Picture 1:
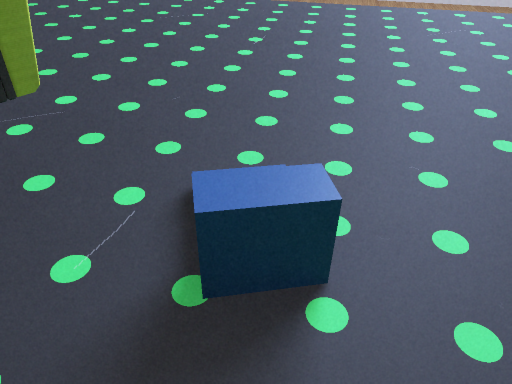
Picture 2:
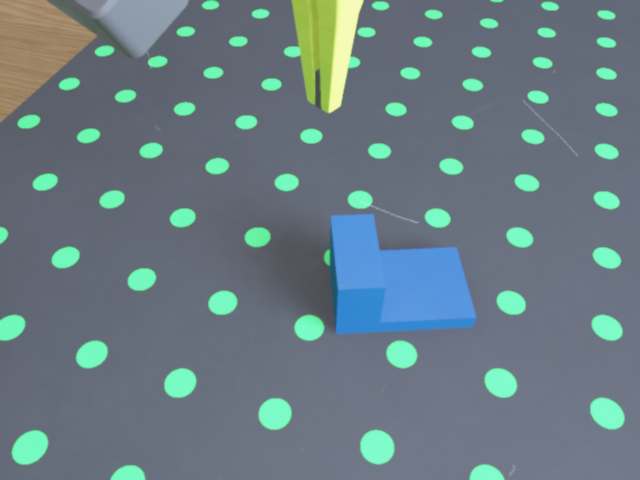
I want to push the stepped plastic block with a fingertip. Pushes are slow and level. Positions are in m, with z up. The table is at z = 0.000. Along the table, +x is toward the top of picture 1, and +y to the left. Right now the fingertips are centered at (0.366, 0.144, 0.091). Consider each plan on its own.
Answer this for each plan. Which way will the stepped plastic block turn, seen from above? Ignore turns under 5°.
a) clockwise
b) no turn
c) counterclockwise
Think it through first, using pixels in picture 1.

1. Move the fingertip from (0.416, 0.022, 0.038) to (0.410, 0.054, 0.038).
Center of mass: (256, 220)
Path: (380, 170) to (308, 176)
The line of the push goes through the center of mass.
That leaves almost no lever to turn it.
Answer: b

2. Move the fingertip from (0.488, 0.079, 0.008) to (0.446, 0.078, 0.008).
Center of mass: (256, 220)
Path: (250, 148) to (252, 186)
Looking along the push, its line passes 0.001 m right of the center of mass.
That leaves almost no lever to turn it.
Answer: b
